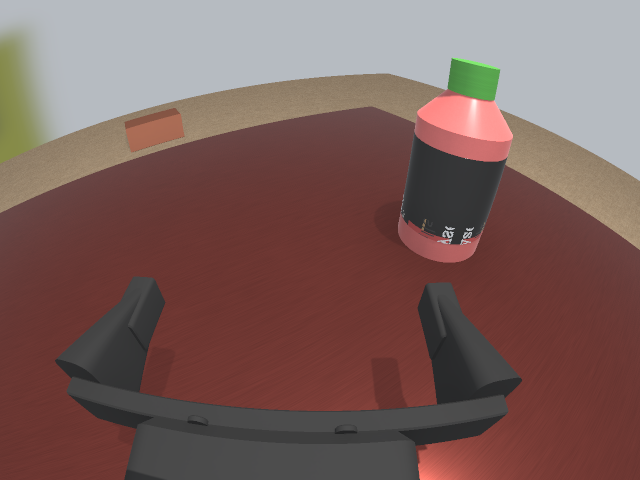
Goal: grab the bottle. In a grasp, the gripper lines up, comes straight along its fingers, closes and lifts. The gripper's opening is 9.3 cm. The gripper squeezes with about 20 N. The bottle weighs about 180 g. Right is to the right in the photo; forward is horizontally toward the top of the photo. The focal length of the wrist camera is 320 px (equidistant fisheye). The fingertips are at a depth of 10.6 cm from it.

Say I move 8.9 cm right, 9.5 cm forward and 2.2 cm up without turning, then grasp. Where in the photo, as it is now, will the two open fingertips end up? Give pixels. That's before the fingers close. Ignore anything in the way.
(378, 135) and (519, 150)

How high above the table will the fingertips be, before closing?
7.1 cm

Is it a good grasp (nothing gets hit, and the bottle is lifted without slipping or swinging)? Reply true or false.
true

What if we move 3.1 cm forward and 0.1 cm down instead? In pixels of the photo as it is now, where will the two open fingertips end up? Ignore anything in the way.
(186, 240) and (403, 243)

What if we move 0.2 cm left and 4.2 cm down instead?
(187, 352) and (392, 358)

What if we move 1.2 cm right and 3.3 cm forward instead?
(212, 235) and (429, 237)

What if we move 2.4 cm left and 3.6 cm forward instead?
(144, 230) and (347, 232)
